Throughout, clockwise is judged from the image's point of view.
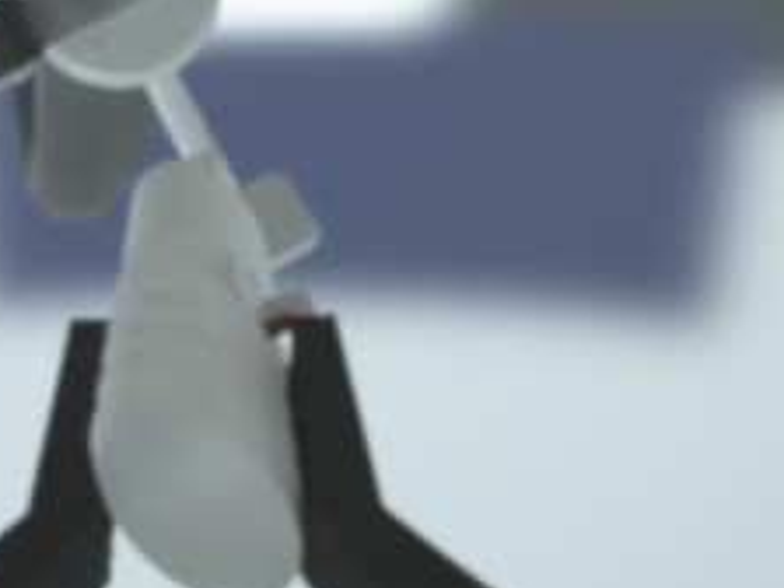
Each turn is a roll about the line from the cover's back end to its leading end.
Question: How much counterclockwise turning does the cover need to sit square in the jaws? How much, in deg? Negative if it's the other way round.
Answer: -23
